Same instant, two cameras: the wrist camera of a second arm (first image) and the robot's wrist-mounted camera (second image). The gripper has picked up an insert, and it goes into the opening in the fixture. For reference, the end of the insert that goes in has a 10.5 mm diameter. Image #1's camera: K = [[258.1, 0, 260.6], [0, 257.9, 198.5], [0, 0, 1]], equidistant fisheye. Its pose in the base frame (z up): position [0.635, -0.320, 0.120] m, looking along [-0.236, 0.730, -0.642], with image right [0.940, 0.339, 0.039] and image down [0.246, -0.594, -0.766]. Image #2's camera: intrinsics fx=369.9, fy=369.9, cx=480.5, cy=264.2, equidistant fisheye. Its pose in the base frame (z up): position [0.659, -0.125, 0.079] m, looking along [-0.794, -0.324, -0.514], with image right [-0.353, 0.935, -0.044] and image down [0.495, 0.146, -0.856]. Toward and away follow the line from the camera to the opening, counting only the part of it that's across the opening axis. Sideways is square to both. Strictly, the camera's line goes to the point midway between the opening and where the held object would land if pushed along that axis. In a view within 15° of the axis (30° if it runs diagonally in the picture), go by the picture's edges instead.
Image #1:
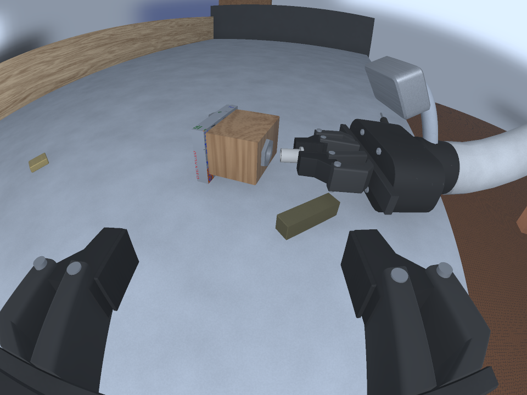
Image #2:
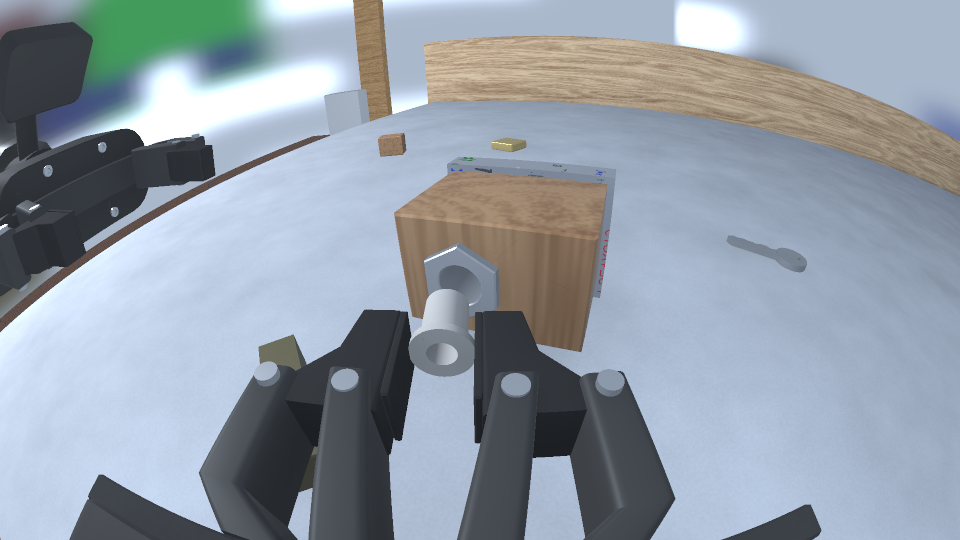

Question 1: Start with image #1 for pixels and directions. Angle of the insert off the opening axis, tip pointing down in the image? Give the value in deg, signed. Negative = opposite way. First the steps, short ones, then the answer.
Tip at (280, 155)
10 mm back along its center line: (294, 155)
If it were straight, that would be at (293, 158)
The difference has a component of 2.3 px up in the image
At about 1.36 px/mm, that's 2.3 / 1.36 = 1.7 mm
Its tail end leans asin(1.7 / 10) = 10° that way, so its tip points down in the image
=> 10
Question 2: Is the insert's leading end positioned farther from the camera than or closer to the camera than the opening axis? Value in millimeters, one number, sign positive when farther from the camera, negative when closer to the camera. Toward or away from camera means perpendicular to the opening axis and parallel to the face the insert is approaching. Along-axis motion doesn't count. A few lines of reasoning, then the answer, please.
Image #1: tip at (280, 155), opening at (268, 153)
Image #2: tip at (447, 306), opening at (459, 286)
Let g be the gap along the axis, d the offset away from image #1's camera, and s the offset downward in image #1
s ≈ -0.4 mm
In image #1 it looks 8.8 mm out along the axis: 0.97 g + 0.25 d = 8.8
In image #2 it looks 0.6 mm across the axis (right is positive): 1.0 d + 0.05 s = 0.6
Solving: g = 8.9 mm, d = 0.6 mm
=> 0.6
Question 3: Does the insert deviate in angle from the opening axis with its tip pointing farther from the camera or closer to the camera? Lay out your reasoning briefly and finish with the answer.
If it were straight, the insert would be seen about 78° from end-on
It's seen about 96° from end-on
Its tail end leans 96 - 78 = 18° farther from the camera, so its tip points closer to the camera
=> Closer
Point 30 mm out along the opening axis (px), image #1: (308, 162)
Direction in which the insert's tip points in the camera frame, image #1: [-1.00, -0.03, -0.04]
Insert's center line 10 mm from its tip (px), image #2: (444, 334)
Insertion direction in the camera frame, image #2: [0.35, -0.50, 0.79]
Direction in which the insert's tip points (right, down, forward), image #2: [0.00, -0.52, 0.85]
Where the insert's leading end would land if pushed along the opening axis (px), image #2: (462, 286)
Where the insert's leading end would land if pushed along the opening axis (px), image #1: (269, 152)
